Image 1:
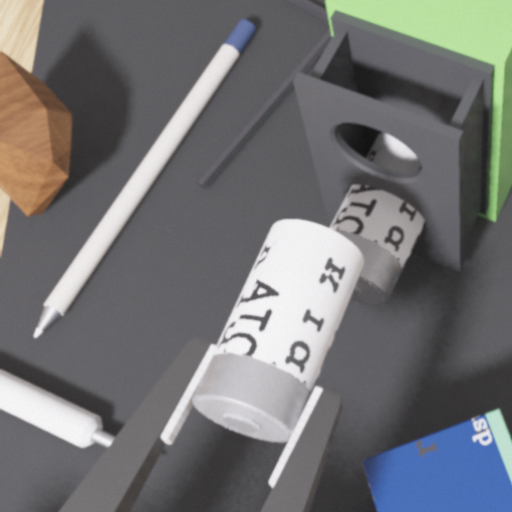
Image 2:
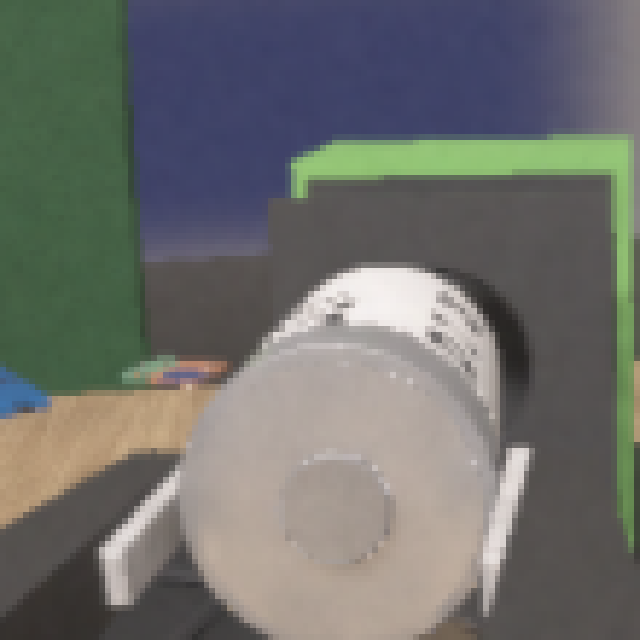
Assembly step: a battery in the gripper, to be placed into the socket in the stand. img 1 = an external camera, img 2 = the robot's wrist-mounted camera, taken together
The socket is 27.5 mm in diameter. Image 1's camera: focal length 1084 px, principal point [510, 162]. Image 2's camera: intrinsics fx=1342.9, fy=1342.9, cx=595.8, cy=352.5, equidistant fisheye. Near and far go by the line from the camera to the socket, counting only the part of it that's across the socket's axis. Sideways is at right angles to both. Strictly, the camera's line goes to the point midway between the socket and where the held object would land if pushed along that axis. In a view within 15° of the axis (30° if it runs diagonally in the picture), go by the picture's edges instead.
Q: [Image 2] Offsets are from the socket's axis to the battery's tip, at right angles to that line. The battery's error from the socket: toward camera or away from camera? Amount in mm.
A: Toward camera, 7 mm.
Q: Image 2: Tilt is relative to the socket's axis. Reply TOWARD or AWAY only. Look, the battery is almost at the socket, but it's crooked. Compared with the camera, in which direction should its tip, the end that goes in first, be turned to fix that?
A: TOWARD
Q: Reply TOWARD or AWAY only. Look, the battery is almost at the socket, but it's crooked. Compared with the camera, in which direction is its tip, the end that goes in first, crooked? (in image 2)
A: AWAY
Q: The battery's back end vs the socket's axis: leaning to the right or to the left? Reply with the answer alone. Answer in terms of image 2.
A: right
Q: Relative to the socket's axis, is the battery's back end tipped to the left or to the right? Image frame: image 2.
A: right
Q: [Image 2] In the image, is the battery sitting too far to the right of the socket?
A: No
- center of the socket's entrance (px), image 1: [376, 153]
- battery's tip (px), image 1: [318, 245]
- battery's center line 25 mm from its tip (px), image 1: [282, 328]
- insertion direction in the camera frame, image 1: [0.36, -0.81, 0.46]
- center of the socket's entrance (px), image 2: [433, 369]
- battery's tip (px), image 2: [387, 377]
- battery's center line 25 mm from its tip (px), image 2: [366, 430]
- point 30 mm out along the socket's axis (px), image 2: [398, 433]
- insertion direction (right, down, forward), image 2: [0.02, -0.25, 0.97]
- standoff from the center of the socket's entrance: 35 mm
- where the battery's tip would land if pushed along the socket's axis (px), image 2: [431, 310]
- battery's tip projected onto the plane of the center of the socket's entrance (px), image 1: [374, 139]
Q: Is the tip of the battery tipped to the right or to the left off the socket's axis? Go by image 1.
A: left
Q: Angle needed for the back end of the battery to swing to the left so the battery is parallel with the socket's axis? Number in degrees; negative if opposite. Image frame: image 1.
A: 4
